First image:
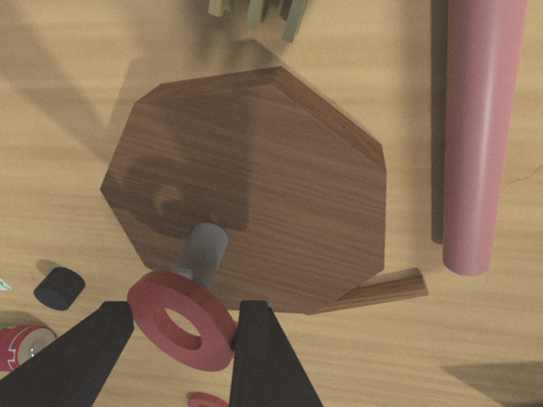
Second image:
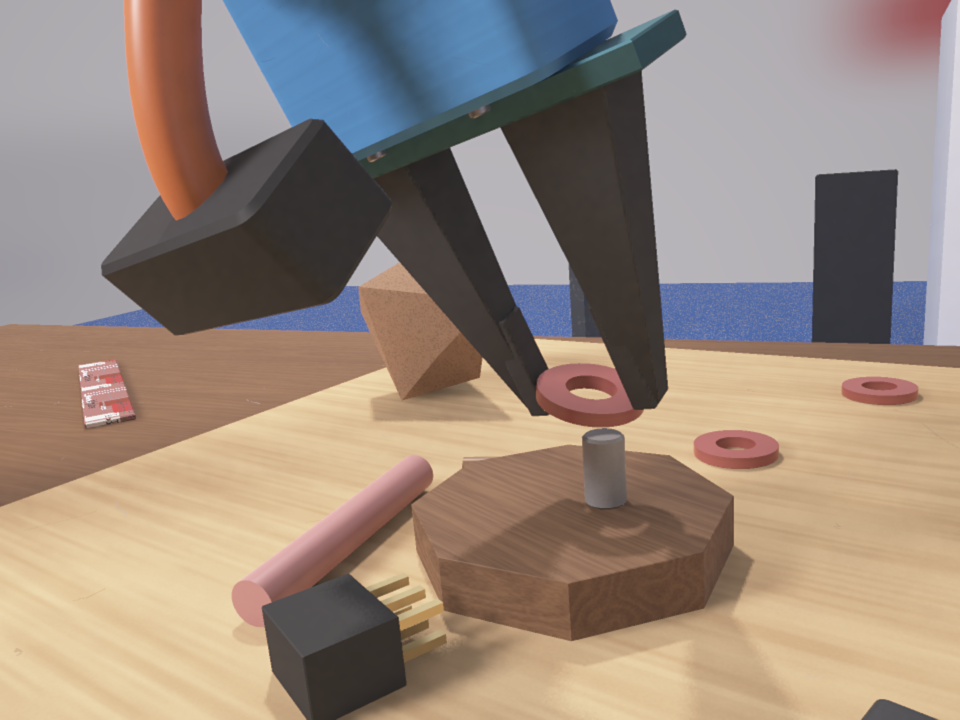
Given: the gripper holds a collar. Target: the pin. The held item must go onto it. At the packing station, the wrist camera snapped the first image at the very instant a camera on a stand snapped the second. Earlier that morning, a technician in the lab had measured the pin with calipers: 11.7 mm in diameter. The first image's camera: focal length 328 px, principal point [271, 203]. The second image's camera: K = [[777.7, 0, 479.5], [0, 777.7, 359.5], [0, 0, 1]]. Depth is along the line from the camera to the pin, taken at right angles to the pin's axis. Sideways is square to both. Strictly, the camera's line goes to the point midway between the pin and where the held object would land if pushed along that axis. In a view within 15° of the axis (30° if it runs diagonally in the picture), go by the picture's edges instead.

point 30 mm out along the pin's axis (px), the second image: [598, 327]
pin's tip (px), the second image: [602, 434]
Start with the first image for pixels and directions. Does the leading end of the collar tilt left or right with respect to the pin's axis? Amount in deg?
right, 13.8°
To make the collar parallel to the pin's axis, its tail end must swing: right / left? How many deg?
right, 13.8°
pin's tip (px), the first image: [187, 285]
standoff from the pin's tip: 9.3 mm
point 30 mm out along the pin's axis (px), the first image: [131, 403]
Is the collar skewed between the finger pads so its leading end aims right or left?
right
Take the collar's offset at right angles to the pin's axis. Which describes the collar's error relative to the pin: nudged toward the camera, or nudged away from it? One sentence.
It's nudged toward the camera.
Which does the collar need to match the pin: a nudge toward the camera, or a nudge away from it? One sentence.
It needs a nudge away from the camera.
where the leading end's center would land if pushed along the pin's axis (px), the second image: [591, 432]
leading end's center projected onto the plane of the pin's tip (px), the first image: [200, 286]
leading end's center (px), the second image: [589, 400]
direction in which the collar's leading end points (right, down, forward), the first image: [0.40, -0.50, 0.77]
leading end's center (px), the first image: [187, 316]
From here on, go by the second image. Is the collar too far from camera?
Yes
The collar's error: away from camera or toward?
Away from the camera.
